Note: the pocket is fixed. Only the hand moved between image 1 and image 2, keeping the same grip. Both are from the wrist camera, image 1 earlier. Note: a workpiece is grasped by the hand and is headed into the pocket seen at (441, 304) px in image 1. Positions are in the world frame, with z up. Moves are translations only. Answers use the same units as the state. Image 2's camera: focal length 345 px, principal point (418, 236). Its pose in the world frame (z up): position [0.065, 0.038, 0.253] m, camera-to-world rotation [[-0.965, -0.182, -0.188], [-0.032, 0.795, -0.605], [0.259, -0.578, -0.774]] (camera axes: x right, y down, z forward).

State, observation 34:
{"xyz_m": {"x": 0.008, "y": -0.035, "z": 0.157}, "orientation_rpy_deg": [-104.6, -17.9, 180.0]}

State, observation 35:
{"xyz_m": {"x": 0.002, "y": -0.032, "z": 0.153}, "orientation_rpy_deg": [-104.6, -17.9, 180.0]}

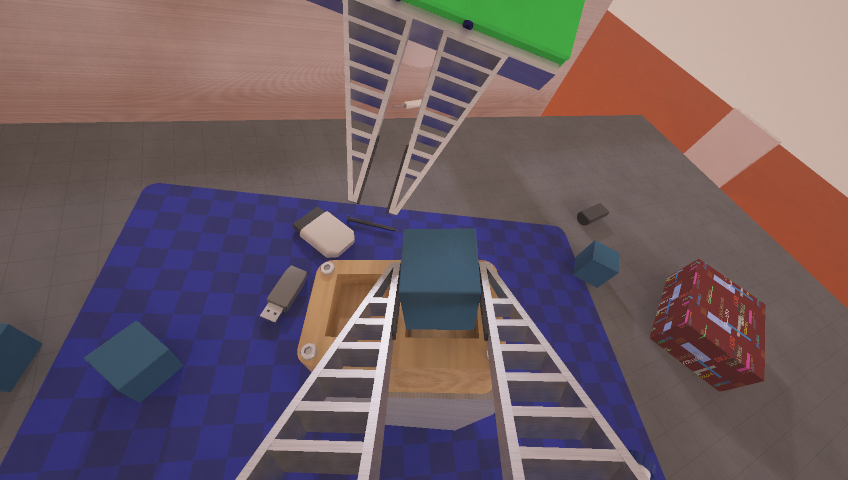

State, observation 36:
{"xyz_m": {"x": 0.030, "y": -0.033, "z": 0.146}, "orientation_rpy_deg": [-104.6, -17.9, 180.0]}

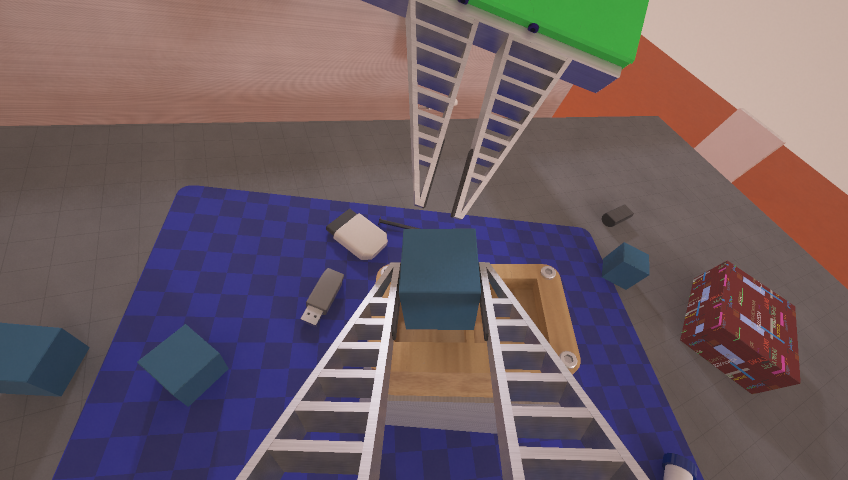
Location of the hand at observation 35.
{"x": 0.002, "y": -0.032, "z": 0.153}
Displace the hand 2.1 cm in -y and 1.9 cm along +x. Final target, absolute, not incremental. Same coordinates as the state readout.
{"x": 0.049, "y": -0.054, "z": 0.146}
